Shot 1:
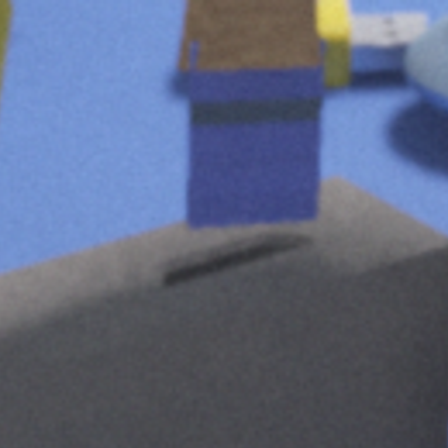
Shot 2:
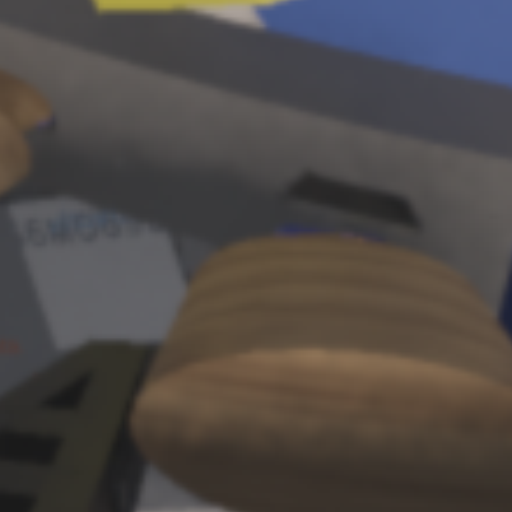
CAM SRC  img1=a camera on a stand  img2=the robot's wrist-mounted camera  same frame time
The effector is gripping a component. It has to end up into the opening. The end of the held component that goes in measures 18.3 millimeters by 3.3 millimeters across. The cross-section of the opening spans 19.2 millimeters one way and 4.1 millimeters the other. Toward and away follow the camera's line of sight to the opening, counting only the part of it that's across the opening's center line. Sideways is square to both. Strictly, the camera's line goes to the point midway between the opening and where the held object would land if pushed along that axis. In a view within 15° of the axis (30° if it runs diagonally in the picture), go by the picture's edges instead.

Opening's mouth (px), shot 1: (226, 255)
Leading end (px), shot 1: (244, 223)
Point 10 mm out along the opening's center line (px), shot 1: (226, 172)
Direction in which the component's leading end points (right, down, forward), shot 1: [0.00, 0.96, 0.28]
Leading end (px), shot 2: (333, 242)
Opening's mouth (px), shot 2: (350, 201)
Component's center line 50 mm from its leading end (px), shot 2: (343, 338)
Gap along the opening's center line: 6 mm
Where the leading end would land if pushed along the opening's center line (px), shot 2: (342, 228)
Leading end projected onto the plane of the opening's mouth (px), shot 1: (244, 269)
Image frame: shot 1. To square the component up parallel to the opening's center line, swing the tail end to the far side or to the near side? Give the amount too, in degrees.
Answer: Near side, 18°
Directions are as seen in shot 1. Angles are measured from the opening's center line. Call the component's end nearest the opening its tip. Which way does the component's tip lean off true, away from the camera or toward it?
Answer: Toward
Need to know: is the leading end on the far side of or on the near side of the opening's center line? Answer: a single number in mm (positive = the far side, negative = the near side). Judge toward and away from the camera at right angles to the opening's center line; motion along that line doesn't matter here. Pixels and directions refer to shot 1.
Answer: -4
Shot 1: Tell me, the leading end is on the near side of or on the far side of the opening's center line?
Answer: Near side
